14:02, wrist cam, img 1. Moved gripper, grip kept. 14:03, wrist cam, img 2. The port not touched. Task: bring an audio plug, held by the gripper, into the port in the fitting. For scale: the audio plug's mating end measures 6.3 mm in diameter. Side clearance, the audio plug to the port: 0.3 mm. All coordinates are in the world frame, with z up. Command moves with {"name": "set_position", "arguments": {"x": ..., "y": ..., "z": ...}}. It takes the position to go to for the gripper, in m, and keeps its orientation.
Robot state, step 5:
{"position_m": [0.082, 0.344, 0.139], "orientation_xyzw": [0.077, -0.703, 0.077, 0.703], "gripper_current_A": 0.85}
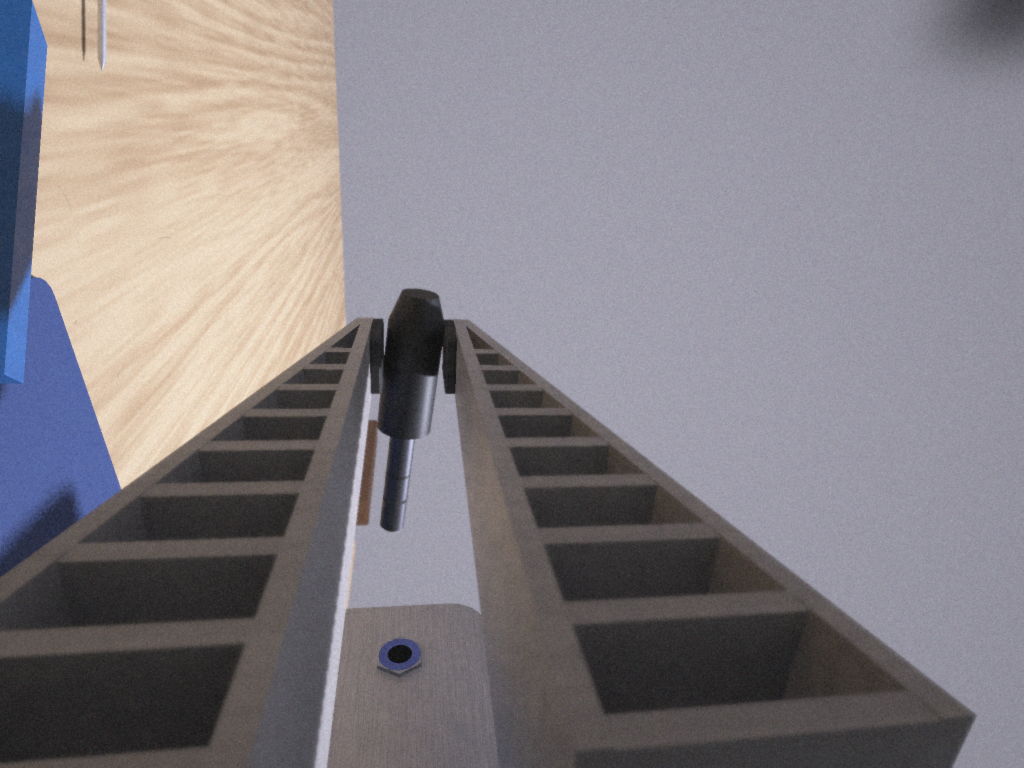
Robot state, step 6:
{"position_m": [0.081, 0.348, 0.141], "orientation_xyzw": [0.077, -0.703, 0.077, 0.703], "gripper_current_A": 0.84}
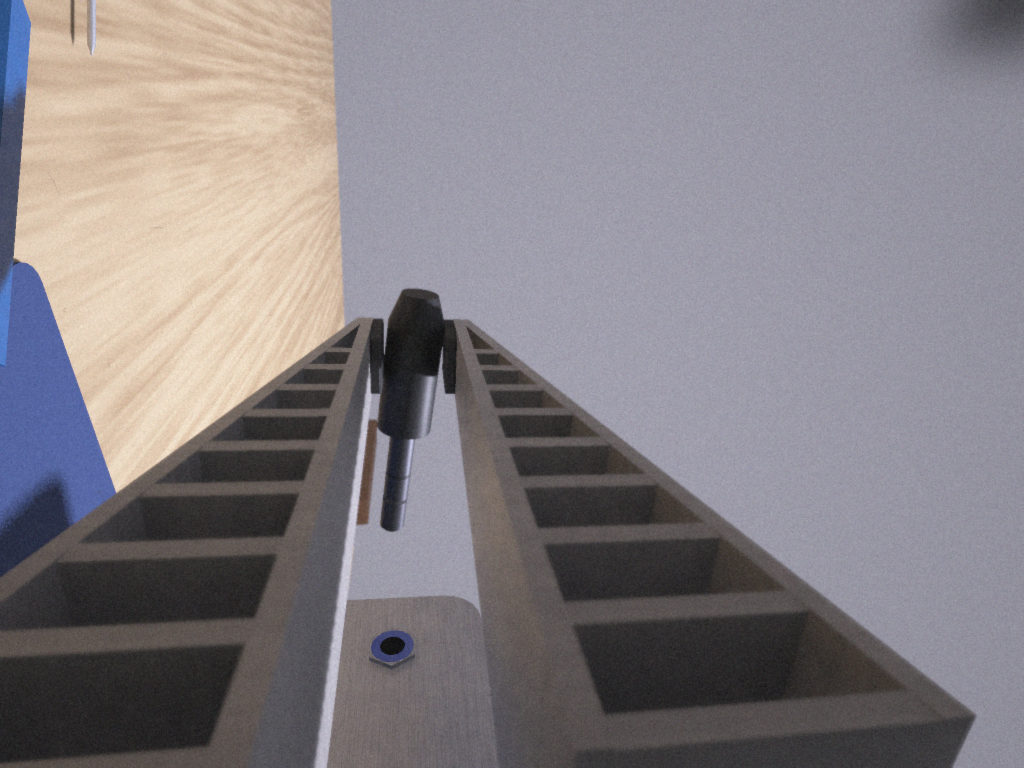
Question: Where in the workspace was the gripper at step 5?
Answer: [0.082, 0.344, 0.139]
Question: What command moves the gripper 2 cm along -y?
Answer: {"name": "set_position", "arguments": {"x": 0.081, "y": 0.328, "z": 0.141}}
